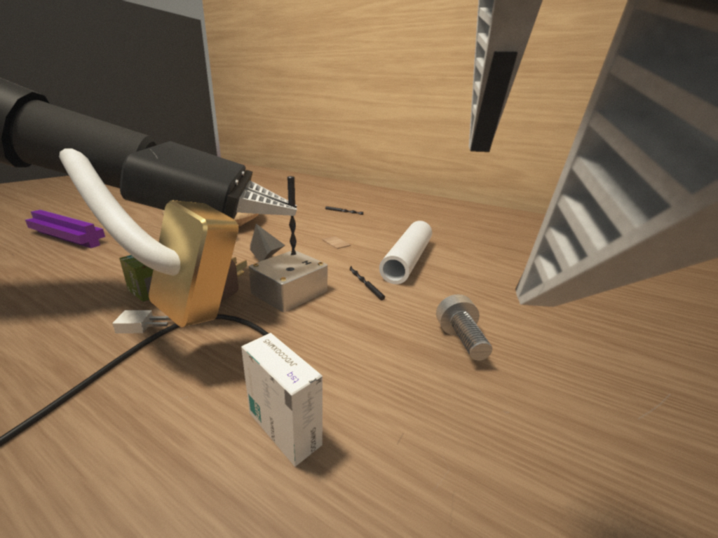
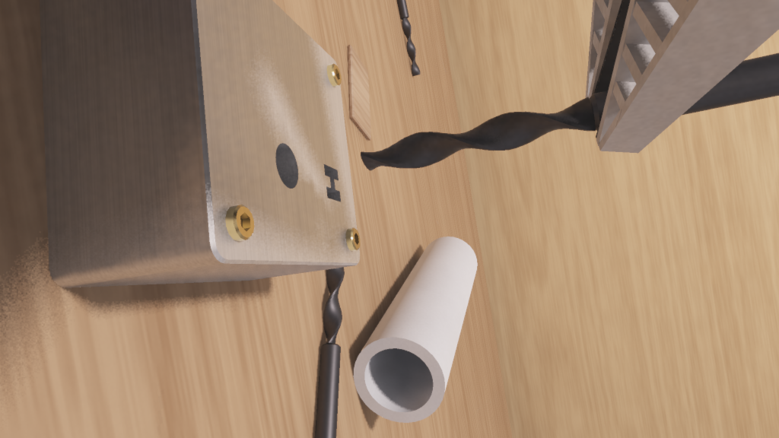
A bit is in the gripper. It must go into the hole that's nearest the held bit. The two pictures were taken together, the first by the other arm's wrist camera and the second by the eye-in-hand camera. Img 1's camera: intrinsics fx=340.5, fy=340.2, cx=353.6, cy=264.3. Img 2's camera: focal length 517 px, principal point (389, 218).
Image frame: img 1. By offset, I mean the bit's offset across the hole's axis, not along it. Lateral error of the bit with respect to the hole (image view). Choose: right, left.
Right

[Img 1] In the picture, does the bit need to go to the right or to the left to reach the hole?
It needs to go to the left.

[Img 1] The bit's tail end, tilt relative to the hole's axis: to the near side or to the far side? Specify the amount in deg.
Far side, 1.1 deg

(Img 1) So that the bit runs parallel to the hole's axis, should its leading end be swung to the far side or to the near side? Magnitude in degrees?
Far side, 1.1 deg

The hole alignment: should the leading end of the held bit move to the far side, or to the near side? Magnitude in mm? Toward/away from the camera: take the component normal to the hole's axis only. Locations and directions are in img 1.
Near side, 1 mm
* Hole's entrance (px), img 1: (290, 269)
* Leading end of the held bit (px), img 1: (293, 254)
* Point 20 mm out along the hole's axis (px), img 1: (289, 248)
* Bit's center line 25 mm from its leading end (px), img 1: (292, 226)
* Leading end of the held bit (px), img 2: (366, 161)
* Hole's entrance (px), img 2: (287, 165)
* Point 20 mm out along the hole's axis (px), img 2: (398, 142)
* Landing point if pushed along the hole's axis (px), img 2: (297, 175)
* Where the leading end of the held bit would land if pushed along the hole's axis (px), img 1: (293, 268)
